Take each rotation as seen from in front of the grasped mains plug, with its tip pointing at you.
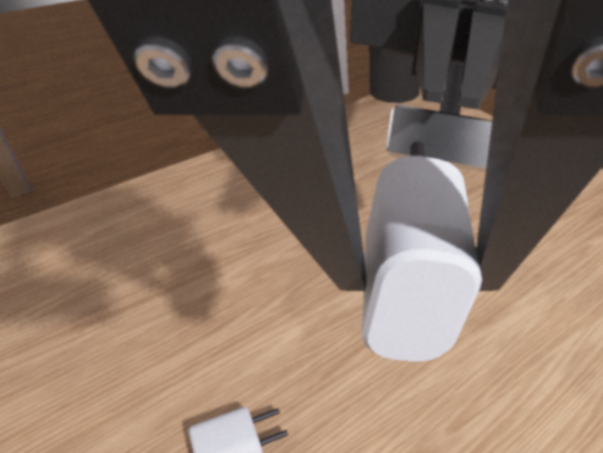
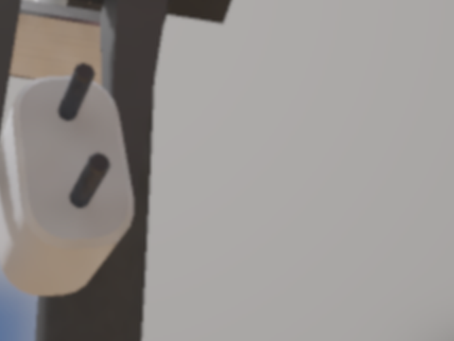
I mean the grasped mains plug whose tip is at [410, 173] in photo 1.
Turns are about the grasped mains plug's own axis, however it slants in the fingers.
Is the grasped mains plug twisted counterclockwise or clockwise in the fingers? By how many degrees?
counterclockwise, 13.4°
